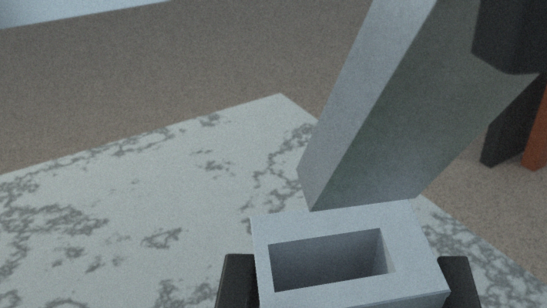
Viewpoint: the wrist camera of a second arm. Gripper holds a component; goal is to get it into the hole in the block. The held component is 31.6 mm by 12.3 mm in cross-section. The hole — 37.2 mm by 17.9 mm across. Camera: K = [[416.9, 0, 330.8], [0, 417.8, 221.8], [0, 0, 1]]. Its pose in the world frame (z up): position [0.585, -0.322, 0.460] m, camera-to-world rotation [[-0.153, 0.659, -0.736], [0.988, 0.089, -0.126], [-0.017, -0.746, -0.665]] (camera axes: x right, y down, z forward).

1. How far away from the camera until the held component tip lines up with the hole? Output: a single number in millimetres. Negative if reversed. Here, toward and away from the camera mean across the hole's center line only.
-3.3
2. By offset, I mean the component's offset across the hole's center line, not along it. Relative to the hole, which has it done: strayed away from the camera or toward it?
away
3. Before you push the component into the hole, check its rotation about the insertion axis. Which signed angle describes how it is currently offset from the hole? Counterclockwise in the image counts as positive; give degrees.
+9°
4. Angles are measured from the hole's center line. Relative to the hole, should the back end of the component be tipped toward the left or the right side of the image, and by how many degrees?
Toward the left side, 18 degrees
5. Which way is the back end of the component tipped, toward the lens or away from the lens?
Toward the lens
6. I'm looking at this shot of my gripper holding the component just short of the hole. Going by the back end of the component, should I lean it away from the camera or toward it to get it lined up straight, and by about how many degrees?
Away from the camera, 11°
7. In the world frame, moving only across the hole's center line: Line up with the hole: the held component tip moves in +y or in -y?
-y
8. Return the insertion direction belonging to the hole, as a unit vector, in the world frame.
[-0.12, -0.06, -0.99]
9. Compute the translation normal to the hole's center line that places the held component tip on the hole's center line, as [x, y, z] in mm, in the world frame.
[3.8, -5.7, -0.1]
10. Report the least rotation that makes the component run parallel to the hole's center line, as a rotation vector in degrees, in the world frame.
[19, -10, -2]
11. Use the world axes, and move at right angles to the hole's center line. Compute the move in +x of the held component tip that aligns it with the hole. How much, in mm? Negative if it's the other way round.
3.8
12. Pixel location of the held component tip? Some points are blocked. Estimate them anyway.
(357, 185)
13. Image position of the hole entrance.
(330, 258)
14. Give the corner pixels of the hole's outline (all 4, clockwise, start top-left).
(267, 244), (379, 227), (396, 272), (274, 292)
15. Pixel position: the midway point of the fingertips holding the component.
(496, 27)
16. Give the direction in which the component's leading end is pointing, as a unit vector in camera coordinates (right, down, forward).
[-0.32, 0.45, 0.83]
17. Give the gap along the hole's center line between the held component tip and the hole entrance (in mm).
28.6 mm
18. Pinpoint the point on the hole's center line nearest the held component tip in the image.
(333, 192)
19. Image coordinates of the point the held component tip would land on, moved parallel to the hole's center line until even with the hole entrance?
(350, 250)
